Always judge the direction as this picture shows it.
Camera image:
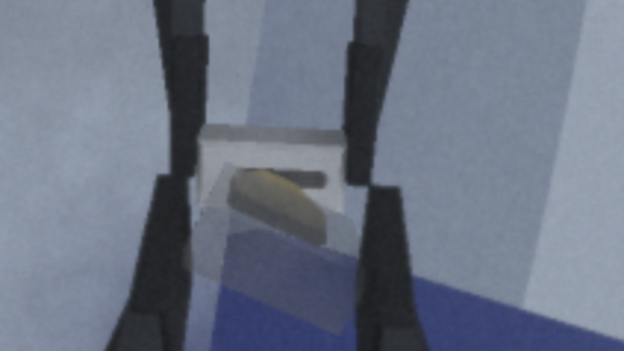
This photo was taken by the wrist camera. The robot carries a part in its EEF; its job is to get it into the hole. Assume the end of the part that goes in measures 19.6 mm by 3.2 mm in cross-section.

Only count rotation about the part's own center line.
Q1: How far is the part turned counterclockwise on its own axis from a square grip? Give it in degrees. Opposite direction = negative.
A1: -24
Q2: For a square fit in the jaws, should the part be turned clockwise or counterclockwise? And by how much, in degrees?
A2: counterclockwise, 24°
